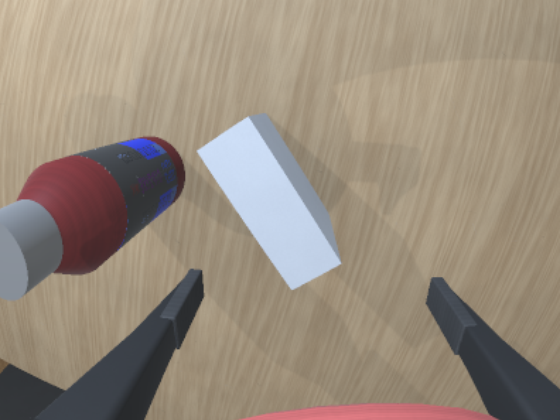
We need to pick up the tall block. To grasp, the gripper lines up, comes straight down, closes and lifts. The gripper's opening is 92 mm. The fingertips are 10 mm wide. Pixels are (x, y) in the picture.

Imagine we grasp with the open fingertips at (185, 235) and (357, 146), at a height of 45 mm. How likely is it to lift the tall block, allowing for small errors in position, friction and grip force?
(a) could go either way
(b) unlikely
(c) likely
c
